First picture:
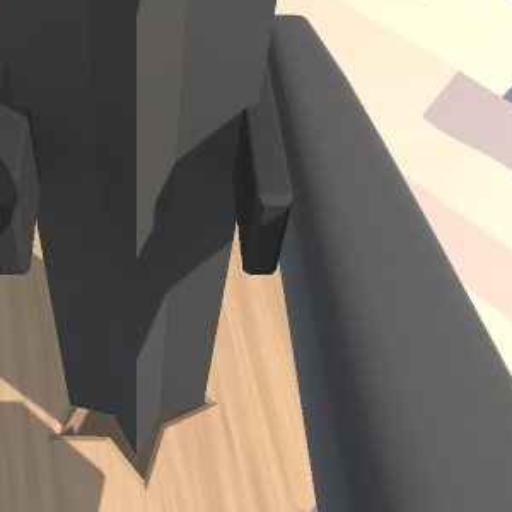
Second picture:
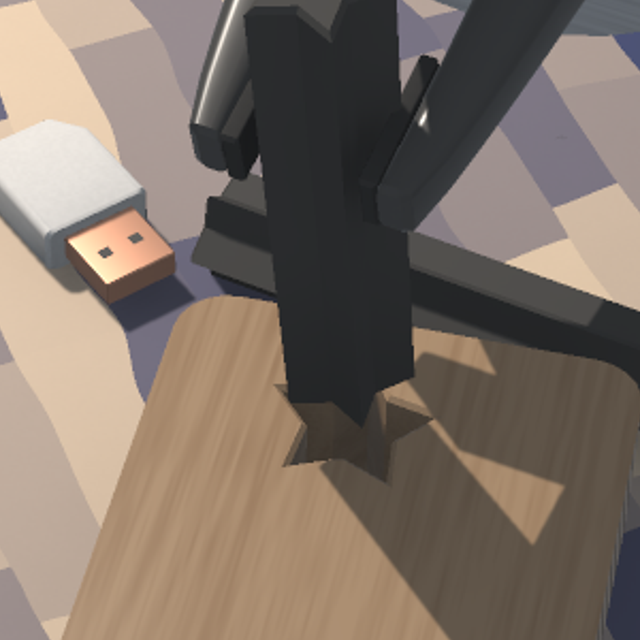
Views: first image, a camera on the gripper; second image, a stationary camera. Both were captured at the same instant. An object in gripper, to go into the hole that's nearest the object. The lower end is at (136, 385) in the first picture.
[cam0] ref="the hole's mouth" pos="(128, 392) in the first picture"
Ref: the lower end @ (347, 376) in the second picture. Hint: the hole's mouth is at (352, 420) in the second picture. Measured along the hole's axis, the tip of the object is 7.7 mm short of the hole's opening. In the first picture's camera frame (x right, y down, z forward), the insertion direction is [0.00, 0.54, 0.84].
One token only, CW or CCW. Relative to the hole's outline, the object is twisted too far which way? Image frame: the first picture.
CW

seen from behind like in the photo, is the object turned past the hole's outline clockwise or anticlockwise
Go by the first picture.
clockwise

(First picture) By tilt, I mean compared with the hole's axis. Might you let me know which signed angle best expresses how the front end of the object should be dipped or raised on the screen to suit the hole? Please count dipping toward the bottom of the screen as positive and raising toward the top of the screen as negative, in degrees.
-9°

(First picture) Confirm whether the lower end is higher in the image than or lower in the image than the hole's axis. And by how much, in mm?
0.7 mm lower

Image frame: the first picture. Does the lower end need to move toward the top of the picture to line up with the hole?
Yes
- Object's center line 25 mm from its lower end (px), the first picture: (136, 293)
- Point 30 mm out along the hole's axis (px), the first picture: (125, 332)
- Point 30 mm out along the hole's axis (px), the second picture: (357, 265)
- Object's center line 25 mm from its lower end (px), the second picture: (338, 267)
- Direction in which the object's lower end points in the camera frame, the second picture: [-0.01, 0.55, 0.84]
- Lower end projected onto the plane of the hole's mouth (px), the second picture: (346, 414)
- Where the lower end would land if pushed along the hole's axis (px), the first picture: (136, 398)

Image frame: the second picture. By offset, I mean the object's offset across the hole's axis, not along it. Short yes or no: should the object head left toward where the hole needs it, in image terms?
No

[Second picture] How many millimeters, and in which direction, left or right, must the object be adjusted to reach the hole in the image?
0.8 mm, right
